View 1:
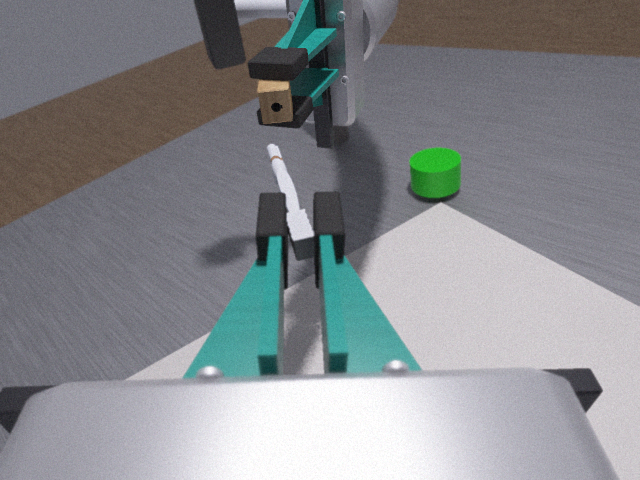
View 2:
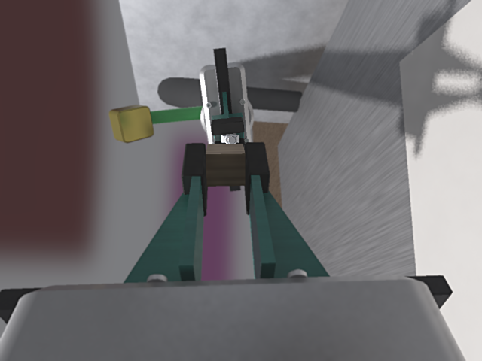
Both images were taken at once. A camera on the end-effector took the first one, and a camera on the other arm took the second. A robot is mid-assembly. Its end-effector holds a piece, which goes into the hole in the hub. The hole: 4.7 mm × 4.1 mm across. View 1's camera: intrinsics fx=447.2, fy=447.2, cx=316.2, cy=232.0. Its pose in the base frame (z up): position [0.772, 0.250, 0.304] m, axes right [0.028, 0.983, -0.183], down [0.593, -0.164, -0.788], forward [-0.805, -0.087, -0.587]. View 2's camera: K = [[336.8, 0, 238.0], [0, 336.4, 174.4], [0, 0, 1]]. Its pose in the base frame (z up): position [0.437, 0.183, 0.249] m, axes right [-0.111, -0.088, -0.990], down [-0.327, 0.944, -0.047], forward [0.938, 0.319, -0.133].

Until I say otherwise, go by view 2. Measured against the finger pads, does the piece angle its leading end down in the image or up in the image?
up

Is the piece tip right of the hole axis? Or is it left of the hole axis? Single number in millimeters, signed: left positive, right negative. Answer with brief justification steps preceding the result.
Leading end at (231, 140), hole at (225, 159)
Gap along the axis ≈ 29.5 mm
Pushed straight in, it lands at (233, 155)
Its miss has a component of 7.7 px right
Scale that way ≈ 2.25 px/mm
Offset = 7.7 / 2.25 = 3.4 mm
Answer: -3.4

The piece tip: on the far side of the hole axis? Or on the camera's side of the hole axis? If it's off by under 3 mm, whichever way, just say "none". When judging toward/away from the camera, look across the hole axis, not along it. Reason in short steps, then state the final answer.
View 2: leading end at (231, 140), hole at (225, 159)
View 1: leading end at (271, 148), hole at (276, 107)
Let g be the gap along the axis, d the offset away from view 2's camera, and s the offset to the right in view 2
s ≈ 3.4 mm
In view 2 it looks 9.6 mm out along the axis: 0.28 g - 0.96 d + 0.04 s = 9.6
In view 1 it looks 15.6 mm out along the axis: 0.42 g - 0.15 d + 0.9 s = 15.6
Solving: g = 29.4 mm, d = -1.3 mm
Answer: none

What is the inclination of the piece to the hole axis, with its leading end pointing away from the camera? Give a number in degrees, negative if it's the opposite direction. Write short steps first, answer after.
Leading end at (231, 140)
50 mm back along its center line: (229, 138)
If it were straight, that would be at (230, 123)
The difference has a component of 14.3 px away from the camera
At about 1.47 px/mm, that's 14.3 / 1.47 = 9.7 mm
Its rear end leans asin(9.7 / 50) = 11° that way, so its leading end points towards the camera
Answer: -11

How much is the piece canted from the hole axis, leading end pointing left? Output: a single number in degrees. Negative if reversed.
-1

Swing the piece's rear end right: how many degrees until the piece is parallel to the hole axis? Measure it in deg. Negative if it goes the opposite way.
1

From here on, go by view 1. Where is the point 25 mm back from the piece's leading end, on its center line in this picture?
(282, 181)

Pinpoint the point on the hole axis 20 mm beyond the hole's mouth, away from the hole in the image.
(274, 128)

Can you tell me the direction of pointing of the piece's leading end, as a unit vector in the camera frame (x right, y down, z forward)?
[-0.23, -0.61, 0.76]

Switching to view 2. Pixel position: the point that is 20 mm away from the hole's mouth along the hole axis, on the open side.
(225, 147)

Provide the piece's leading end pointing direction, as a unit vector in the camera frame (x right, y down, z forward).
[0.05, 0.13, -0.99]

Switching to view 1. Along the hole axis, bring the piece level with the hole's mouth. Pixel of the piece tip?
(273, 114)

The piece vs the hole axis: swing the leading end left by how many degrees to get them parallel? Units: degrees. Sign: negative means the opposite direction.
-11

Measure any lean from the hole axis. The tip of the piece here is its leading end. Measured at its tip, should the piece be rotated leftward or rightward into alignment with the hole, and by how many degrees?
Rightward, 11°
